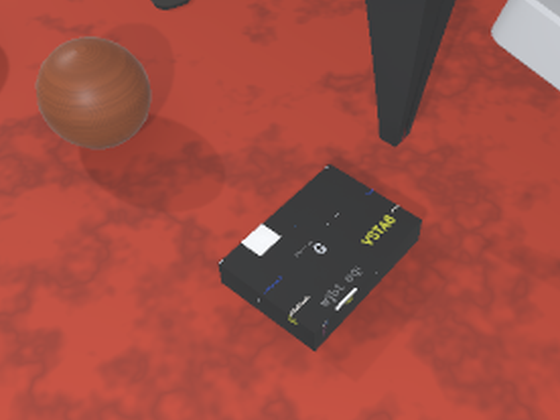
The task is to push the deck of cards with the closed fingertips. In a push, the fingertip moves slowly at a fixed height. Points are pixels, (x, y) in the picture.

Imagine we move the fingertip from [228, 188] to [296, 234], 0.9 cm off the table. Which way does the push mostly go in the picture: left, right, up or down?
right

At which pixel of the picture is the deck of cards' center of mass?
[322, 251]

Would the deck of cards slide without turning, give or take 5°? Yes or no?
Yes
